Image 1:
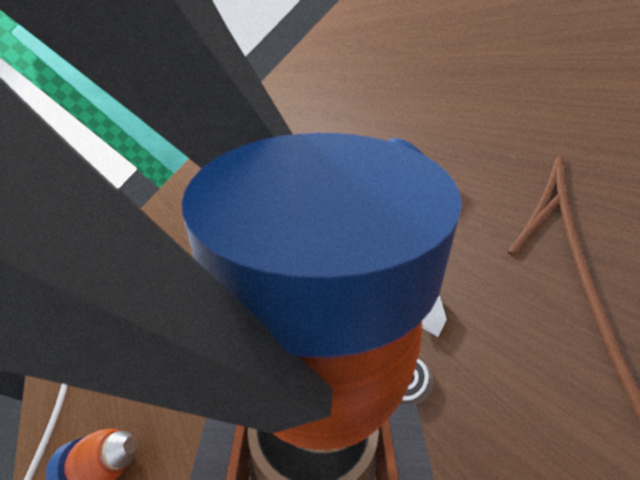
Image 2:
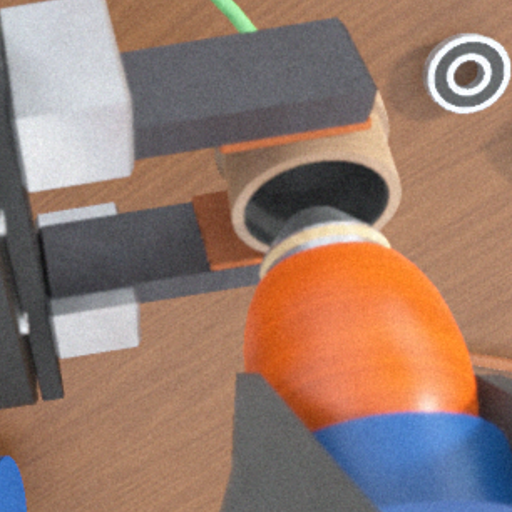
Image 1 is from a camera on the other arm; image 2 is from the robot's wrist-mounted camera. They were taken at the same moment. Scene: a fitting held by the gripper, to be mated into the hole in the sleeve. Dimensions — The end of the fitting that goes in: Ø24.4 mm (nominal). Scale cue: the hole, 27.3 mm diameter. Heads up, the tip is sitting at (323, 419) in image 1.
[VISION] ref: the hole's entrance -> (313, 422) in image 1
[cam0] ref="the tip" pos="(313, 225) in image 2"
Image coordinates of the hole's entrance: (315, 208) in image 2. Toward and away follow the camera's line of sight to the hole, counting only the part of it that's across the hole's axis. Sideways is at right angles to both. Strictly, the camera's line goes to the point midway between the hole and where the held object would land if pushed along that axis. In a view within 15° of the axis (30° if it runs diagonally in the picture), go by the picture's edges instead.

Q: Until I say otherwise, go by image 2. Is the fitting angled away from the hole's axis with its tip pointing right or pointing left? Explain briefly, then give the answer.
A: Tip at (313, 225)
50 mm back along its center line: (376, 456)
If it were straight, that would be at (368, 459)
The difference has a component of 8.9 px right
At about 6.35 px/mm, that's 8.9 / 6.35 = 1.4 mm
Its rear end leans asin(1.4 / 50) = 2° that way, so its tip points left
Answer: left
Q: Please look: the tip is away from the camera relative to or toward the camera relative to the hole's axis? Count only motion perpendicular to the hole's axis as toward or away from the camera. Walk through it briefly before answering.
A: Image 2: tip at (313, 225), hole at (315, 208)
Image 1: tip at (323, 419), hole at (313, 422)
Let g be the gap along the axis, d the offset away from image 2's camera, and s the offset to the right in image 2
s ≈ -1.1 mm
In image 2 it looks 3.2 mm out along the axis: 0.79 g + 0.61 d = 3.2
In image 1 it looks 2.4 mm across the axis (right is positive): 0.96 d - 0.26 s = 2.4
Solving: g = 2.4 mm, d = 2.2 mm
Answer: away
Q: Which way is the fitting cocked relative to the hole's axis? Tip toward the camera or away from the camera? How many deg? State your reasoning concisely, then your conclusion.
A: If it were straight, the fitting would be seen about 53° from end-on
It's seen about 52° from end-on
Its rear end leans 53 - 52 = 1° toward the camera, so its tip points away from the camera
Answer: away, 1 degree
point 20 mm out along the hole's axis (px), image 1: (313, 377)
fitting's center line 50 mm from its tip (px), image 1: (321, 267)
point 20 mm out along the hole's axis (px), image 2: (335, 291)
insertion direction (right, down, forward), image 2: [0.00, -0.80, 0.59]
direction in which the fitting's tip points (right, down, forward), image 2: [-0.02, -0.79, 0.62]
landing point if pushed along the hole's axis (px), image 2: (311, 216)
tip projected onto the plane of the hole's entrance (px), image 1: (322, 424)
